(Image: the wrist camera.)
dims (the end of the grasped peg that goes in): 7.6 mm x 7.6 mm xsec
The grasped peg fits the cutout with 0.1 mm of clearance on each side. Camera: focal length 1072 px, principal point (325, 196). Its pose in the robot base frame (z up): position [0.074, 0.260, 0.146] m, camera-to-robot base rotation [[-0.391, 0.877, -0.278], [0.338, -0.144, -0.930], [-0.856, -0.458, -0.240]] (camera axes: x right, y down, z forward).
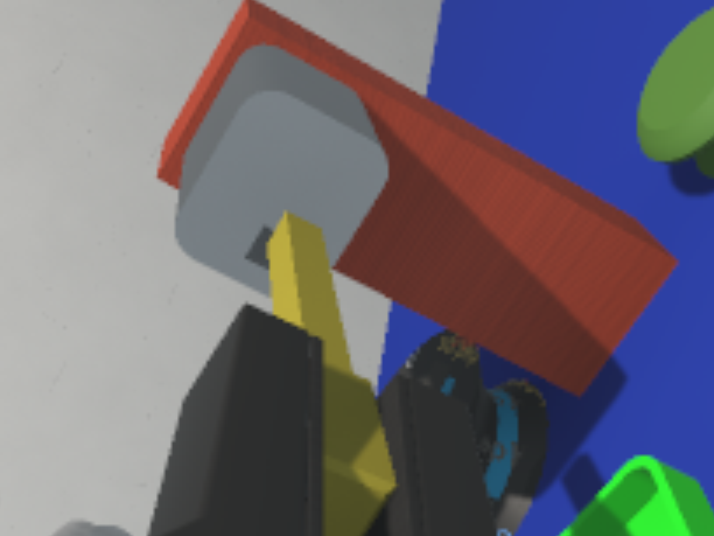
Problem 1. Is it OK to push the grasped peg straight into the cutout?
Not yet. Shift the grasped peg 4.7 mm left and 5.0 mm farther from the camera. Then push it straight in.
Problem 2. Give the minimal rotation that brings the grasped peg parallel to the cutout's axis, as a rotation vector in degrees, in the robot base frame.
[0, 0, 0]
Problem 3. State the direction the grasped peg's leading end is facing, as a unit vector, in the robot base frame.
[-0.52, -0.85, 0.00]
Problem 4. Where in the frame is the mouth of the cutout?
(271, 250)
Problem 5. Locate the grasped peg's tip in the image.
(294, 235)
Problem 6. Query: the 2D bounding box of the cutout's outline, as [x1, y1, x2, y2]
[244, 225, 298, 275]
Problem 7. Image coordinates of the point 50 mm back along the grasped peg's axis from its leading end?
(313, 362)
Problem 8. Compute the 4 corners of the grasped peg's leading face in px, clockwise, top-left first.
(287, 212), (318, 227), (301, 256), (270, 242)
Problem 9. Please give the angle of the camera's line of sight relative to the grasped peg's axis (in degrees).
22 deg
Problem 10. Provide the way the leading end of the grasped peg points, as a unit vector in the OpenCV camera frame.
[-0.08, -0.34, 0.94]
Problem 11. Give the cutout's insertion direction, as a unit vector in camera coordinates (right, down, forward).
[-0.08, -0.34, 0.94]
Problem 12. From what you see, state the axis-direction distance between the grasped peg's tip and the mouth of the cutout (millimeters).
5.8 mm
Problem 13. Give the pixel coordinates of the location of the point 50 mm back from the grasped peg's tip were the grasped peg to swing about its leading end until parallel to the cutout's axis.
(313, 362)
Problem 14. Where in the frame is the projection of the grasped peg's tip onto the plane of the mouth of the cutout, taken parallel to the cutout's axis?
(292, 224)
